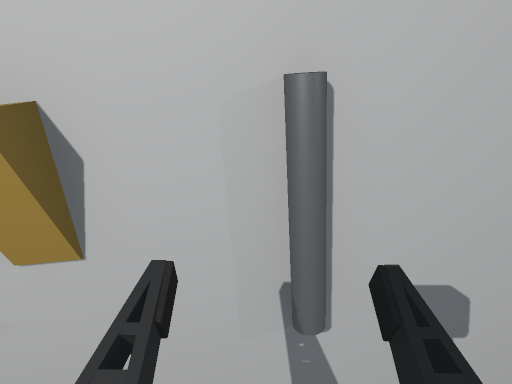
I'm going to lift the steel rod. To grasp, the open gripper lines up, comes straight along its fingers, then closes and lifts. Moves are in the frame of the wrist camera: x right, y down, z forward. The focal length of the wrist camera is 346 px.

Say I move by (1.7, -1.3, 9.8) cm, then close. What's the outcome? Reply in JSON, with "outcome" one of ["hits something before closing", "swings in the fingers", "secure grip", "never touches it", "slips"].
{"outcome": "secure grip"}
